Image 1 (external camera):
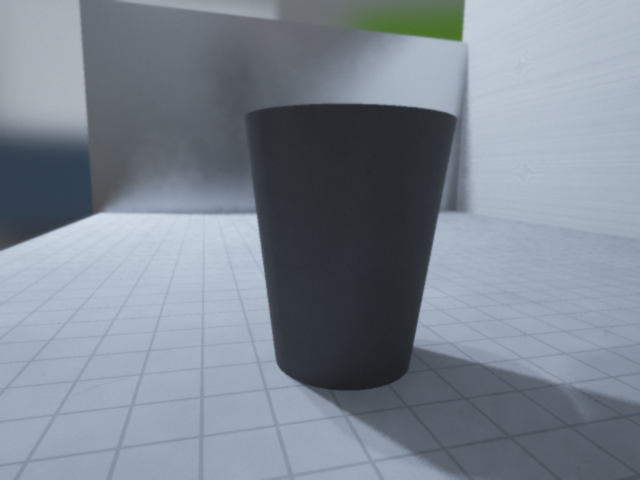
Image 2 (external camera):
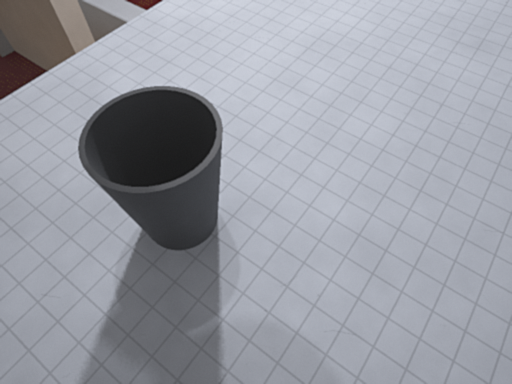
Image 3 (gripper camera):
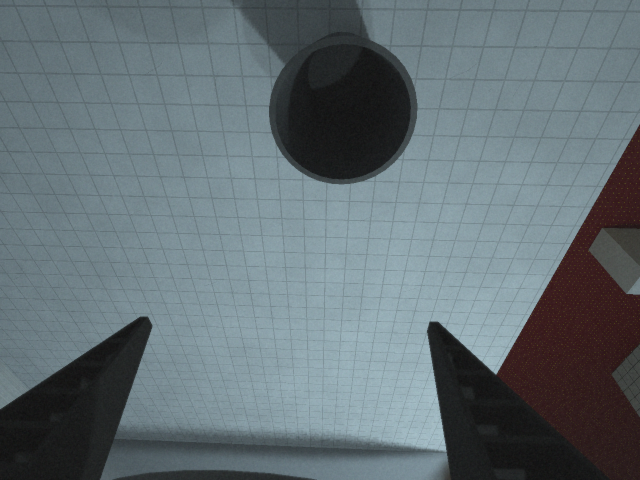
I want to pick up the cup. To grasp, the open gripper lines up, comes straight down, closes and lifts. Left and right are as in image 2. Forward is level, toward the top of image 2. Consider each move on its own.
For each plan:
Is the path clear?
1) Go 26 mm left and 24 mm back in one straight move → Yes.
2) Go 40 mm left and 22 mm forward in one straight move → Yes.
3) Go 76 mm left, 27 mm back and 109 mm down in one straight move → Yes.
